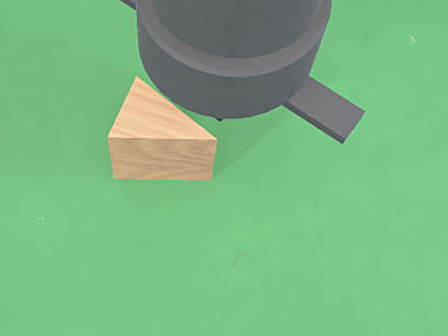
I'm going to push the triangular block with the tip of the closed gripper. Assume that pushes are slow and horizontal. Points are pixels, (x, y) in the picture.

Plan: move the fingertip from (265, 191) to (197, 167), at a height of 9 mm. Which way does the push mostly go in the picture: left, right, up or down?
left

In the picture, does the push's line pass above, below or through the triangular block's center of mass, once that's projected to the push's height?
Through it

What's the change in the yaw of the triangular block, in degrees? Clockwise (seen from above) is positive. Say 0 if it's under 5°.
0
